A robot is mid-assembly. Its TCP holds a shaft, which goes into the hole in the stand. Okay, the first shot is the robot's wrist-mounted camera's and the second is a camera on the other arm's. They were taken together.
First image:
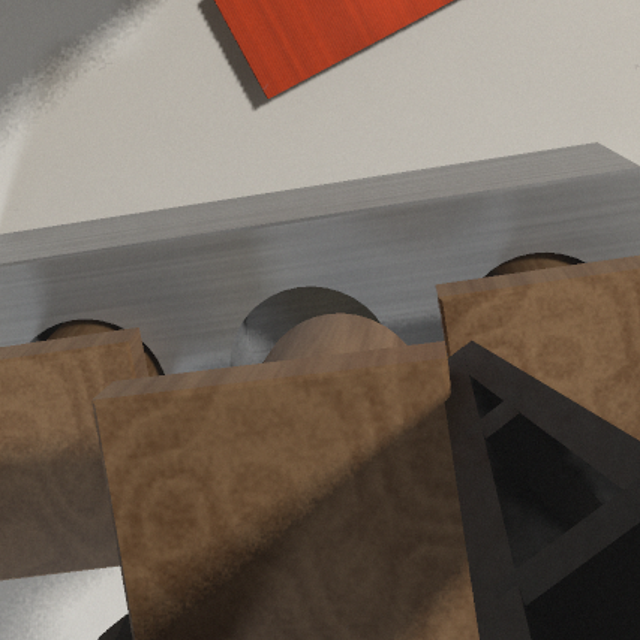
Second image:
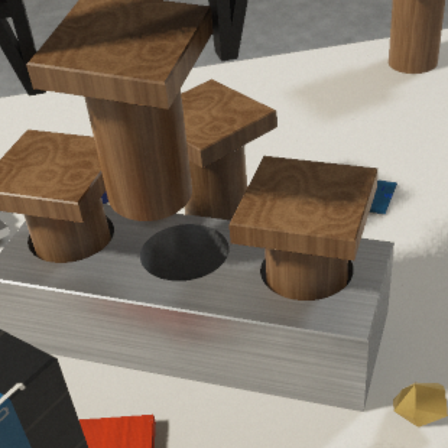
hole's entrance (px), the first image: (311, 365)
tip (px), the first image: (341, 396)
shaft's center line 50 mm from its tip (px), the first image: (298, 534)
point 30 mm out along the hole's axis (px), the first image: (301, 433)
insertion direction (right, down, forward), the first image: [0.06, -0.16, 0.99]
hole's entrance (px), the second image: (184, 251)
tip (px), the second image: (150, 192)
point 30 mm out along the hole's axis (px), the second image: (173, 179)
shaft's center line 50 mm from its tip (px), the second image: (125, 51)
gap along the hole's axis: 27 mm
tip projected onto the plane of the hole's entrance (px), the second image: (161, 255)
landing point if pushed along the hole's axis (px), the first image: (345, 341)
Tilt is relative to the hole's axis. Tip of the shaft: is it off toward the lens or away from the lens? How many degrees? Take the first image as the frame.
Away from the lens, 5°
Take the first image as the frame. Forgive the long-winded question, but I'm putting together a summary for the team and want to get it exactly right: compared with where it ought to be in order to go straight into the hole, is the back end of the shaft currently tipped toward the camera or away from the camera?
Toward
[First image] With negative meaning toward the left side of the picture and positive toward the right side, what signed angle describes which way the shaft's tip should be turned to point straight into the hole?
-5°
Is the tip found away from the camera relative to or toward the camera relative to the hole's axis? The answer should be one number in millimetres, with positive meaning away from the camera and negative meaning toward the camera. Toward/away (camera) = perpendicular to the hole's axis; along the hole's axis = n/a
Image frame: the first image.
-6
